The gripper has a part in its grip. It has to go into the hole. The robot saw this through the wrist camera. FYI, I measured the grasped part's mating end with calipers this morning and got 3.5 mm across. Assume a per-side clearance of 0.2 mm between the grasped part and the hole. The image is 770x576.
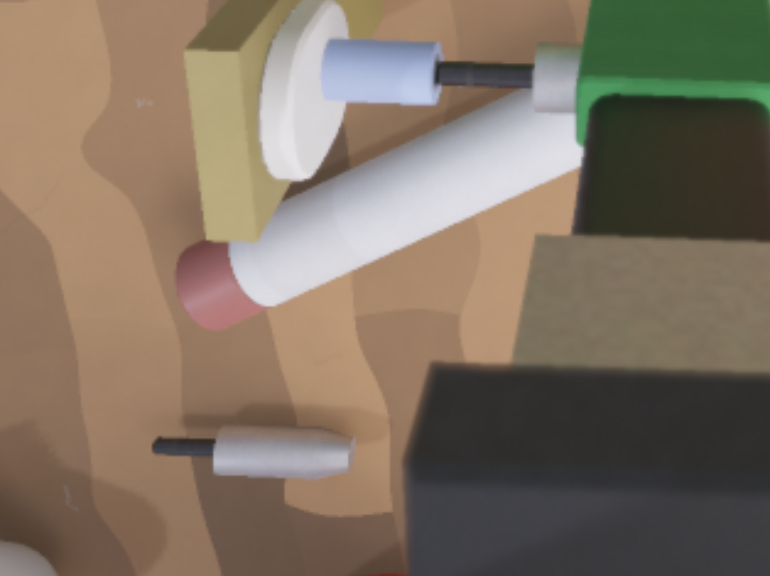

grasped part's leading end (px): (437, 73)
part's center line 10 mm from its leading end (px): (508, 75)
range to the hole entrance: 17.1 cm
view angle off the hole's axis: 80°
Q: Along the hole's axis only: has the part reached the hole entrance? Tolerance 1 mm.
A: yes
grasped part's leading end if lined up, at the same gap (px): (437, 73)
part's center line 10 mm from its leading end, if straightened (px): (508, 75)
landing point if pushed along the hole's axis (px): (436, 73)
